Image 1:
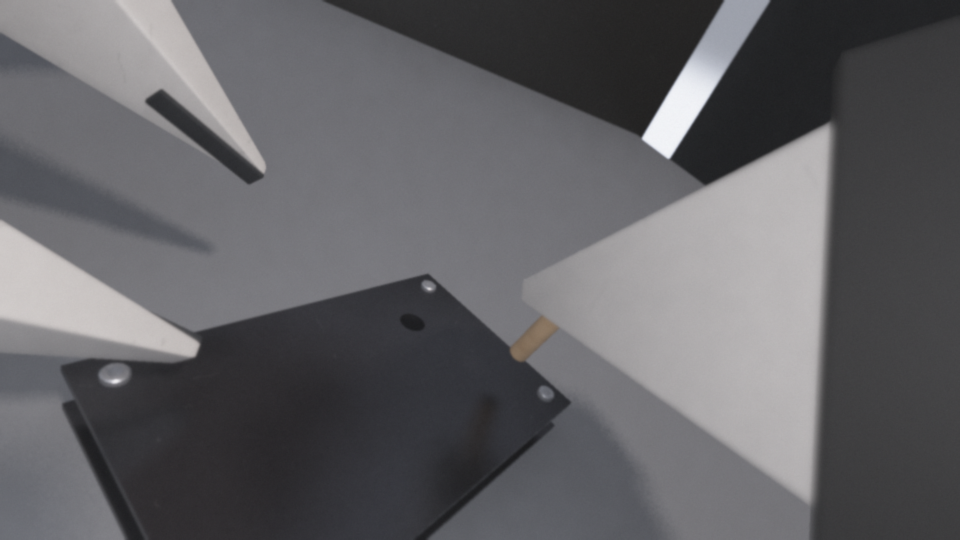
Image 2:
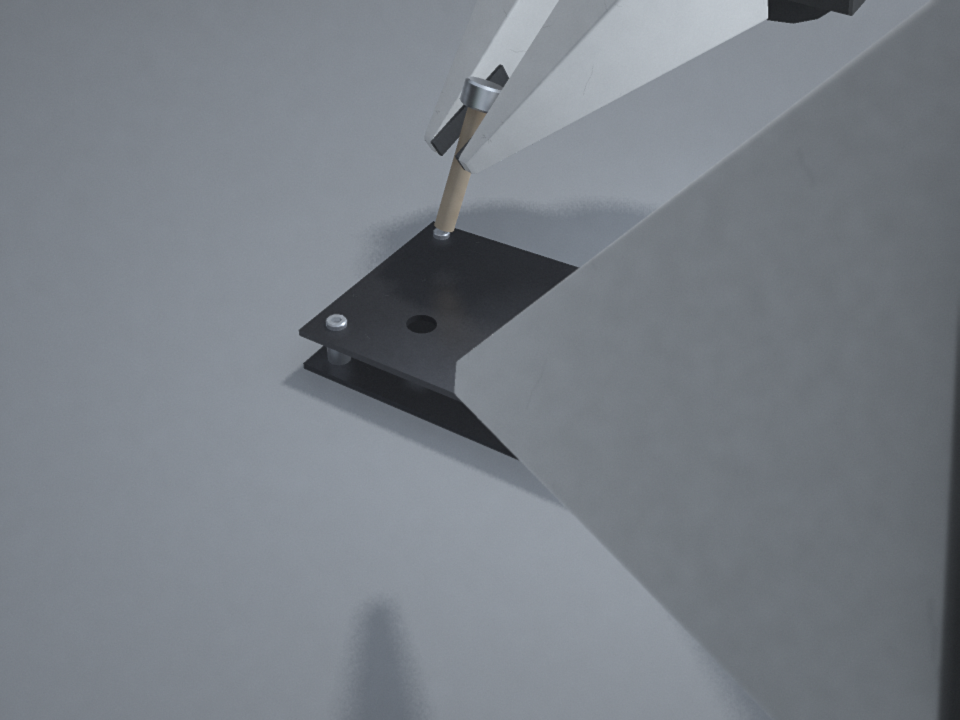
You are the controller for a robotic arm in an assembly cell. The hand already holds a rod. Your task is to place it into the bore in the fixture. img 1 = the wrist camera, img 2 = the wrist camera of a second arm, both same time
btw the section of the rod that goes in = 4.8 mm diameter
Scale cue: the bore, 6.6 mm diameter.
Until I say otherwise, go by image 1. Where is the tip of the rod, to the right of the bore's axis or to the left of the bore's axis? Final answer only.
Right
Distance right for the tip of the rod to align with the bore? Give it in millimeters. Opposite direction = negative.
-26.6
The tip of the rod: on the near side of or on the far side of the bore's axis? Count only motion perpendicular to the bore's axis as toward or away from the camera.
Near side
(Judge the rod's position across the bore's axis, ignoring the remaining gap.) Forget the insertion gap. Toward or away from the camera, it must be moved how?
Away from the camera
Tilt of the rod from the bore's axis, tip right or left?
Left
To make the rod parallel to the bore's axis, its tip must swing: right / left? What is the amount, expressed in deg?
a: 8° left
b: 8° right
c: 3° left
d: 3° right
b
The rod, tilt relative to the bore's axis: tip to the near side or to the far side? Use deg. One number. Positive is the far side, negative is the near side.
13
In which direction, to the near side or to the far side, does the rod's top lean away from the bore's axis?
Near side
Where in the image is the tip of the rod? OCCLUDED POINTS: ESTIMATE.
(518, 352)
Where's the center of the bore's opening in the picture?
(412, 322)
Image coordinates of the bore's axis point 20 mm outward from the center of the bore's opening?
(440, 258)
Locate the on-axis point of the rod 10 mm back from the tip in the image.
(541, 330)
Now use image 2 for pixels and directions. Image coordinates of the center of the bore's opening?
(421, 324)
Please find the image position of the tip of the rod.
(444, 227)
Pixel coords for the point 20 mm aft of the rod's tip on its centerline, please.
(468, 144)
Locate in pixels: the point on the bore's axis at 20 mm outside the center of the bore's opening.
(422, 241)
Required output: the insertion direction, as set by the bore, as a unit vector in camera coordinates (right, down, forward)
[-0.07, 0.76, 0.65]
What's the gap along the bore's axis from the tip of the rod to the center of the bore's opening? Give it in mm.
8.6 mm
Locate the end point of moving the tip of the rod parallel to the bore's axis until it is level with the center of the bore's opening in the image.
(442, 258)
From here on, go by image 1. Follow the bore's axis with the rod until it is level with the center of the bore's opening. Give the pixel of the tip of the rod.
(503, 377)
